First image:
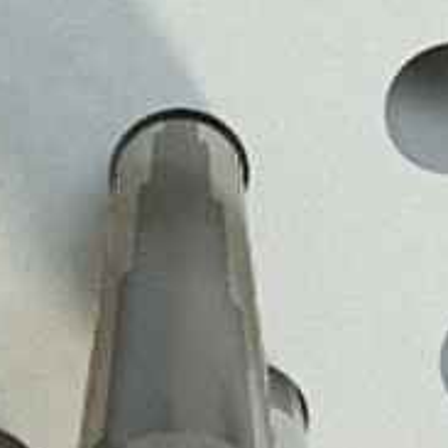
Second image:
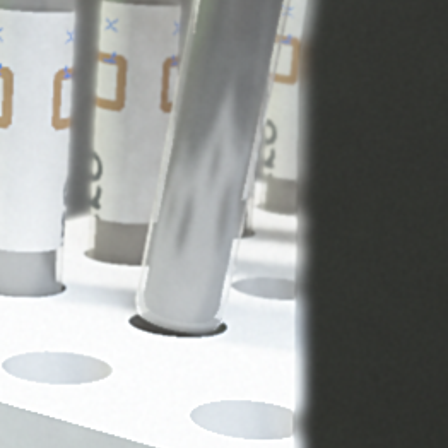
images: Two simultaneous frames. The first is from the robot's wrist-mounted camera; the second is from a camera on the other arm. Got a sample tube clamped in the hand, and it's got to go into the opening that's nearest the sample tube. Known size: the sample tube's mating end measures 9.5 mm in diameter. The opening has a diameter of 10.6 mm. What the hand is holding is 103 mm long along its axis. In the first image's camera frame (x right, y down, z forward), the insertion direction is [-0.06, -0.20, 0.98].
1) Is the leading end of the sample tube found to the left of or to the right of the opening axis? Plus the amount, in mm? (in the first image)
0.0 mm

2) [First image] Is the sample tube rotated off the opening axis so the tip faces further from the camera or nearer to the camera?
further

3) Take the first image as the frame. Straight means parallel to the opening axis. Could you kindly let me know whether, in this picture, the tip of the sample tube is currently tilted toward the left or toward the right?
The tip is tilted toward the right.

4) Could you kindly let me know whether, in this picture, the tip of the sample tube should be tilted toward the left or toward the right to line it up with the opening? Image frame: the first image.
The tip should be tilted toward the left.
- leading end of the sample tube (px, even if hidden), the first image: (179, 179)
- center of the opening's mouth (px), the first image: (179, 174)
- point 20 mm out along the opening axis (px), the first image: (192, 309)
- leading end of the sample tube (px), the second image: (178, 317)
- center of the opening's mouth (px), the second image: (177, 324)
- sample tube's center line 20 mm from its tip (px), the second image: (214, 133)
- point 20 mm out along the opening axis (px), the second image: (191, 135)
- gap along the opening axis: 0.7 mm
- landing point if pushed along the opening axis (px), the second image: (177, 324)
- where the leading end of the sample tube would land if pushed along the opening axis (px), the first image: (178, 174)

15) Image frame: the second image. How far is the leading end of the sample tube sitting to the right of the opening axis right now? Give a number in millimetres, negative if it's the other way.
0.0

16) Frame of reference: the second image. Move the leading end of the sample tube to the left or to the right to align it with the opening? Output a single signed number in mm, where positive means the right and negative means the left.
0.0
